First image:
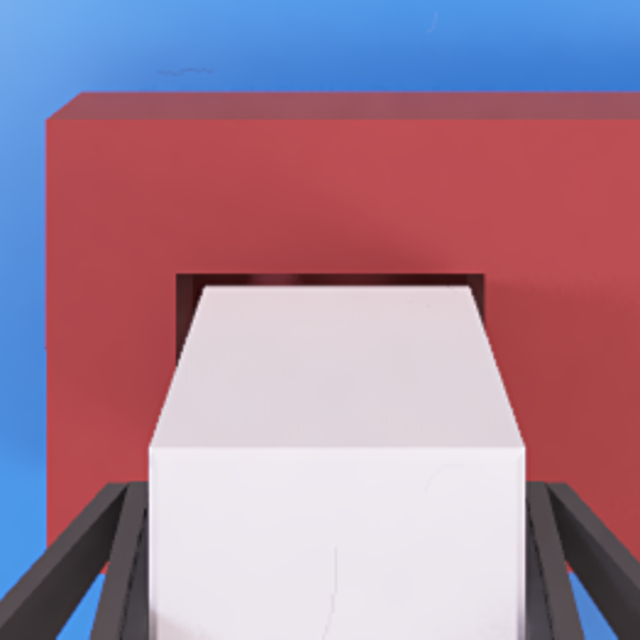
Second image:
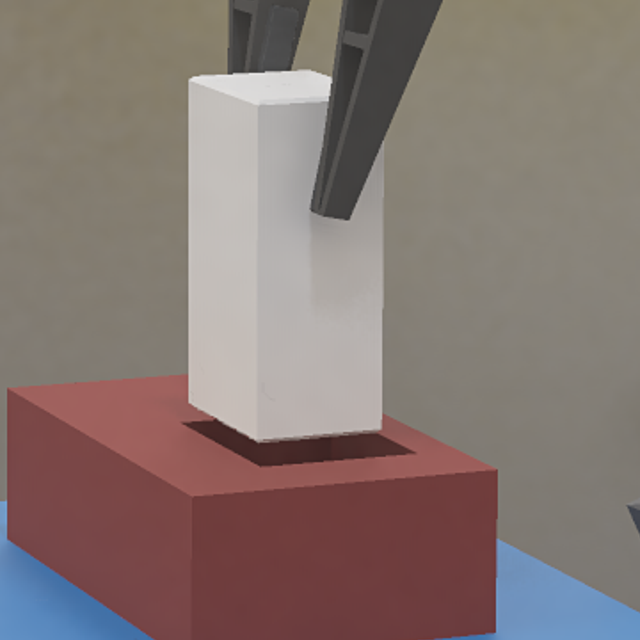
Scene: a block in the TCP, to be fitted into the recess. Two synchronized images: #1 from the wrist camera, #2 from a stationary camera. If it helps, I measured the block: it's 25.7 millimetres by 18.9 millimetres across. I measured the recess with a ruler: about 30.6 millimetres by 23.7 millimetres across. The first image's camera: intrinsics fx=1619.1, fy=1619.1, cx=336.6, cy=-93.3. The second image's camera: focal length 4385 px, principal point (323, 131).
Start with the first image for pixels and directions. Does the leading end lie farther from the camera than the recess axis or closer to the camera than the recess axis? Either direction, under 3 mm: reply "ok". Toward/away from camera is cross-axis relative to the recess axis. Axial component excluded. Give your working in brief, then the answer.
The first image: leading end at (337, 382), recess at (330, 392)
The second image: leading end at (283, 419), recess at (297, 437)
Let g be the gap along the axis, d the offset away from the first image's camera, and s the offset to the right in the first image
s ≈ 0.7 mm
In the first image it looks -1.0 mm out along the axis: 0.29 g + 0.96 d - 0.01 s = -1.0
In the second image it looks 2.5 mm out along the axis: 0.98 g + 0.09 d + 0.2 s = 2.5
Solving: g = 2.6 mm, d = -1.8 mm
Answer: ok
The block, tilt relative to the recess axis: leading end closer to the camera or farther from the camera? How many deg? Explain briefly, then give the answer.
If it were straight, the block would be seen about 17° from end-on
It's seen about 16° from end-on
Its back end leans 17 - 16 = 1° closer to the camera, so its leading end points farther from the camera
Answer: 1 deg farther
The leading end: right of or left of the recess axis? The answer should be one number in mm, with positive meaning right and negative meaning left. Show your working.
Leading end at (337, 382), recess at (330, 392)
Gap along the axis ≈ 2.6 mm
Pushed straight in, it lands at (336, 374)
Its miss has a component of 6.6 px right
Scale that way ≈ 10.07 px/mm
Offset = 6.6 / 10.07 = 0.7 mm
Answer: 0.7
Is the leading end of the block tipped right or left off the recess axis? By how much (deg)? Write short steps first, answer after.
Leading end at (337, 382)
30 mm back along its center line: (337, 494)
If it were straight, that would be at (338, 496)
The difference has a component of 1.9 px left
At about 12.63 px/mm, that's 1.9 / 12.63 = 0.2 mm
Its back end leans asin(0.2 / 30) = 0° that way
Answer: 0 deg
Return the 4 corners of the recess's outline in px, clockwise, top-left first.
(176, 273), (484, 273), (484, 511), (176, 512)
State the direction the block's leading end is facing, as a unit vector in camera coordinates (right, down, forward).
[0.00, 0.00, 1.00]
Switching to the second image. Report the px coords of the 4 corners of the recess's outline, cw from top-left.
(179, 422), (331, 410), (418, 453), (260, 467)
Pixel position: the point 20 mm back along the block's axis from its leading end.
(284, 280)
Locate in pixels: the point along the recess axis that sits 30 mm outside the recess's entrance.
(299, 228)
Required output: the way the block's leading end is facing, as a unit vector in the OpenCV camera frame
[-0.01, 0.99, 0.15]
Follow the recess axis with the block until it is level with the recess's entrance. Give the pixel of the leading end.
(283, 438)
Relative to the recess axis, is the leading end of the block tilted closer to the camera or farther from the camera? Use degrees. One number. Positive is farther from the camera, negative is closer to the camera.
0
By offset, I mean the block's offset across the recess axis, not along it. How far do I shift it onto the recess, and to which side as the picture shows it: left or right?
1.9 mm to the right
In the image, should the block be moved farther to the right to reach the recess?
Yes
